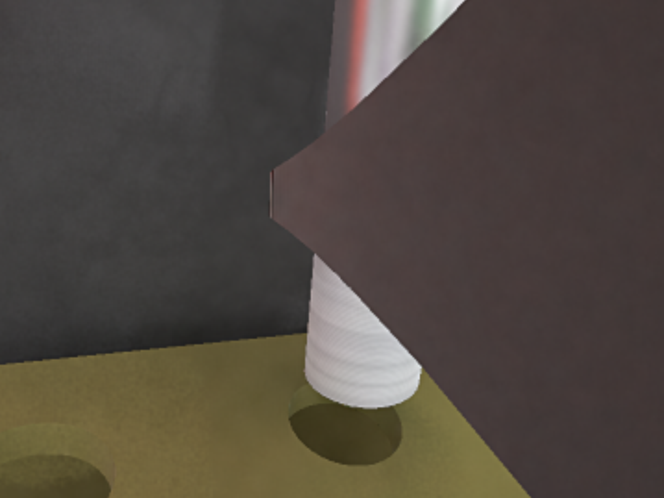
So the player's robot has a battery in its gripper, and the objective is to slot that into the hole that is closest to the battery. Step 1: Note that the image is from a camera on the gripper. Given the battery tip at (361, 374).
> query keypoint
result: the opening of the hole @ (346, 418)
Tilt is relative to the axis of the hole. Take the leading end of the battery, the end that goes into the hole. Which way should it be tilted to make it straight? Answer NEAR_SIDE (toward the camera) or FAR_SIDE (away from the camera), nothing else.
FAR_SIDE
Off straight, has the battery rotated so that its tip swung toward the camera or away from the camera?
Toward the camera
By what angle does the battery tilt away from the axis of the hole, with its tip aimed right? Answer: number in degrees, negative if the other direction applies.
9
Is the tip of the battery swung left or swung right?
It's swung right.
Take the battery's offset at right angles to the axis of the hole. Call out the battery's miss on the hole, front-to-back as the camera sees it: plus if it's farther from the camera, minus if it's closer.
+2.2 mm
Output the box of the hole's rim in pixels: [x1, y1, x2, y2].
[288, 378, 402, 465]
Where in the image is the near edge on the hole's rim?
(332, 461)
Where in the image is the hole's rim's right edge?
(402, 437)
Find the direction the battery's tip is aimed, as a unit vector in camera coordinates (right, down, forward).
[-0.10, 0.94, 0.32]
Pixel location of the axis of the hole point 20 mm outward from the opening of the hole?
(377, 316)
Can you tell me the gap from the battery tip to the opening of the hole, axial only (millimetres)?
7.5 mm
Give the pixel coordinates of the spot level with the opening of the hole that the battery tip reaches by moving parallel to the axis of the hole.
(350, 409)
